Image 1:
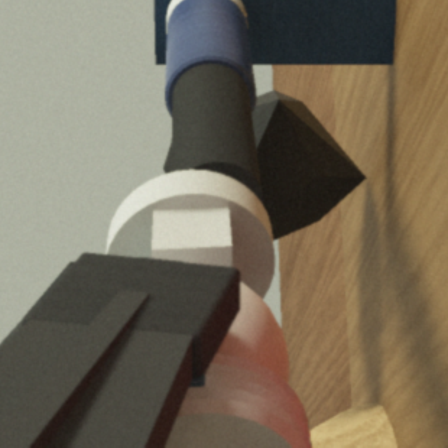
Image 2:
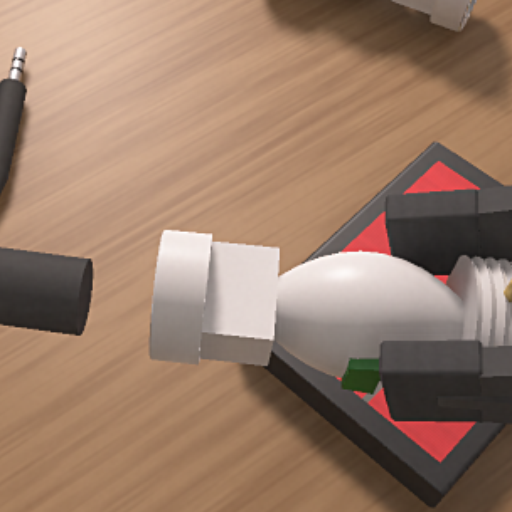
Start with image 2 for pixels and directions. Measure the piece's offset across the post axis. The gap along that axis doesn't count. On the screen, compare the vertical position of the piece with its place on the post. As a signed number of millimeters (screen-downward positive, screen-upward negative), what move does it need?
+2.2 mm
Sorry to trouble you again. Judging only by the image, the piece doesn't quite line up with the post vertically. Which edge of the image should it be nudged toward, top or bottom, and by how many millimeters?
Bottom, 2.2 mm
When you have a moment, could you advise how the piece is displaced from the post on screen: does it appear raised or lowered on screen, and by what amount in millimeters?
Raised, 2.2 mm
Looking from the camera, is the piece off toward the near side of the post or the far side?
Near side
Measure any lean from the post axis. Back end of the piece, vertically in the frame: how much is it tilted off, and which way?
2°, up
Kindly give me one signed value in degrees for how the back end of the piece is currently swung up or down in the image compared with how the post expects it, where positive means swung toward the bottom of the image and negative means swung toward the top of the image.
-2°
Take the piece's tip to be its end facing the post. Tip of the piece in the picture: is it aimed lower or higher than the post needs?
lower
